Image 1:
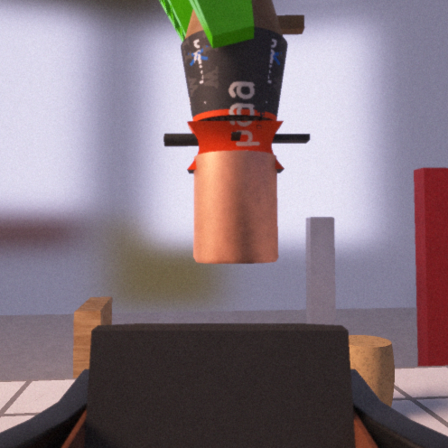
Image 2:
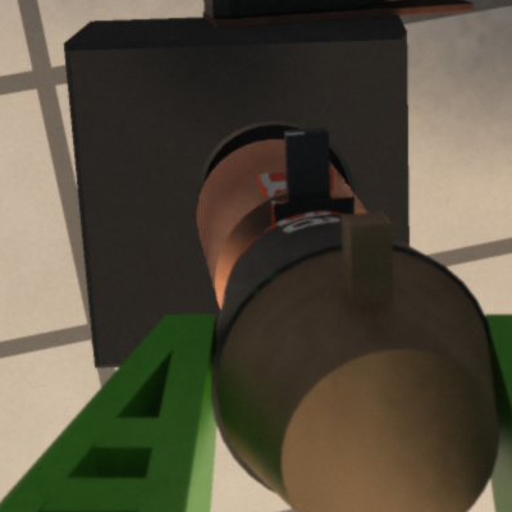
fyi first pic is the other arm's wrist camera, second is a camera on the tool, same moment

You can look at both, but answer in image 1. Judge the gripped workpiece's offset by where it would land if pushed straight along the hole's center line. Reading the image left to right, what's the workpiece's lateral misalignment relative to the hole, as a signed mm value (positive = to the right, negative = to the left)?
+2 mm

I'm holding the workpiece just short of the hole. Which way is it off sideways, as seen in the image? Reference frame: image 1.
Right.

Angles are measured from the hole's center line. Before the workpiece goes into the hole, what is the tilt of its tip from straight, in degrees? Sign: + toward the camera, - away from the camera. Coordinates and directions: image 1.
-10°

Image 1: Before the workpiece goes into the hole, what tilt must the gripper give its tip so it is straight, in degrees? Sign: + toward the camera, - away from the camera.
+10°

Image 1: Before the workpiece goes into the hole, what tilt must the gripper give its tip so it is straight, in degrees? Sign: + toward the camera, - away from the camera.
+10°
